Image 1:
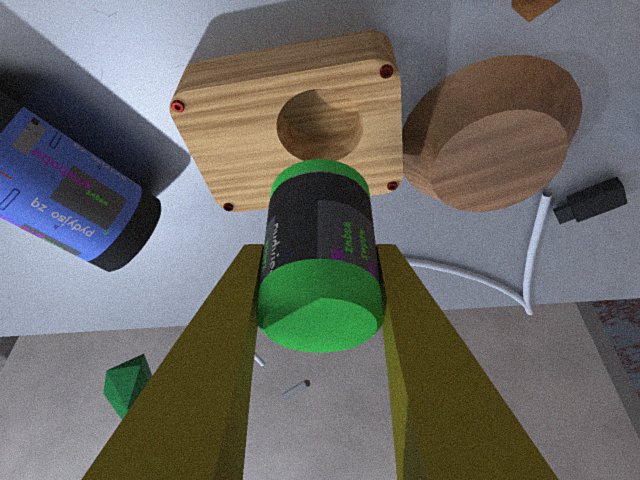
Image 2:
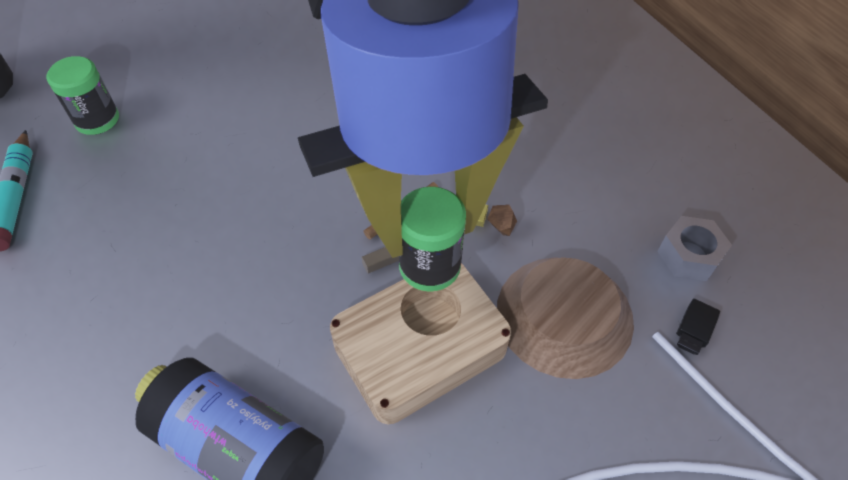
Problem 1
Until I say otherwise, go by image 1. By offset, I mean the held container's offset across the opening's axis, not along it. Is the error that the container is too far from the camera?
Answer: No
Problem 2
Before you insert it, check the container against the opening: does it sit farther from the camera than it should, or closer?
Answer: Closer
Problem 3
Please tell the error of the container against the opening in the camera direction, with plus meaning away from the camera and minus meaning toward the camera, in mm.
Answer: -3 mm
